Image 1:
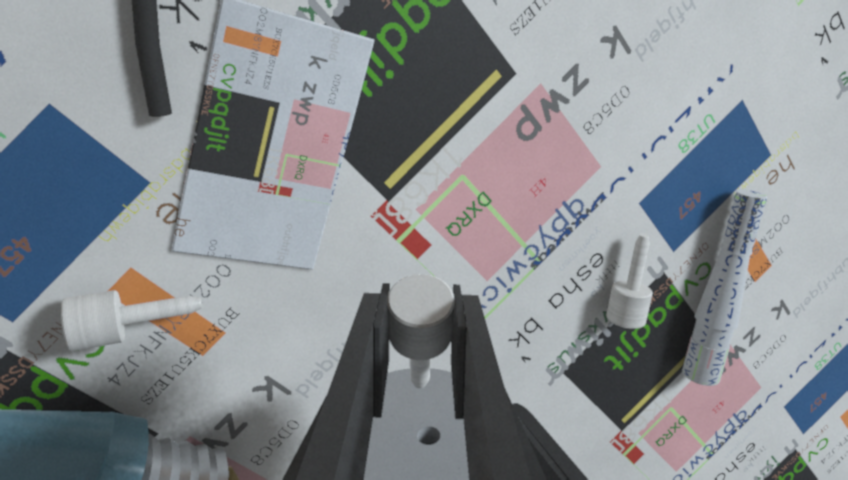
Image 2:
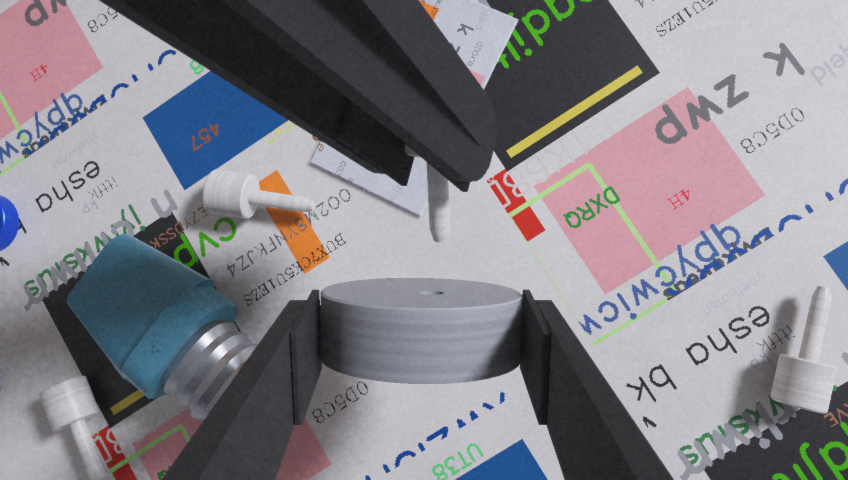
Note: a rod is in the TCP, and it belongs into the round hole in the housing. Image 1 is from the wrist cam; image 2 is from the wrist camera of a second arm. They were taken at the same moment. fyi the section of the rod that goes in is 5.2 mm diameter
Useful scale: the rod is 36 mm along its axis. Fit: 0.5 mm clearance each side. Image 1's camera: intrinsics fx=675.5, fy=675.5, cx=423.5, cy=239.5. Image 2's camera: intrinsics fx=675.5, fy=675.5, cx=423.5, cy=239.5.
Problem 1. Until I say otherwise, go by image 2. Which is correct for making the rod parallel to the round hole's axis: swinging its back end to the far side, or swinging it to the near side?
far side

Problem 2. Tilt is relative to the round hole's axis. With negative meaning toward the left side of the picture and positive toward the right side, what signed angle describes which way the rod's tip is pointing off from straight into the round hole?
+4°

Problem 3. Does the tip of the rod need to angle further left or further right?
Further left

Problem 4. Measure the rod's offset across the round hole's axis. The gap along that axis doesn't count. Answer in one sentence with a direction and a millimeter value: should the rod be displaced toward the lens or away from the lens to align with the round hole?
It should be displaced 7.2 mm toward the lens.
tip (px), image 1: (419, 383)
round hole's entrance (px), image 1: (428, 435)
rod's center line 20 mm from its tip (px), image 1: (420, 339)
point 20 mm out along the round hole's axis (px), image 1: (425, 381)
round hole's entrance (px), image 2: (431, 292)
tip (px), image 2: (440, 240)
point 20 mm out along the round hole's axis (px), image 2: (433, 208)
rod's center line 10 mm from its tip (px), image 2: (438, 201)
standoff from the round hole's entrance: 12.0 mm
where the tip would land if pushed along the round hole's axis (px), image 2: (439, 288)
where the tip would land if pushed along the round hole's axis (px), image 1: (422, 414)

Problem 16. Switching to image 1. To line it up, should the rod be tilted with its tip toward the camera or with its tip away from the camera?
Tilt it 14° with its tip toward the camera.

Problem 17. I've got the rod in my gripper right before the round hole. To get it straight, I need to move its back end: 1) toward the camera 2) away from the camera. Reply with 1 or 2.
2
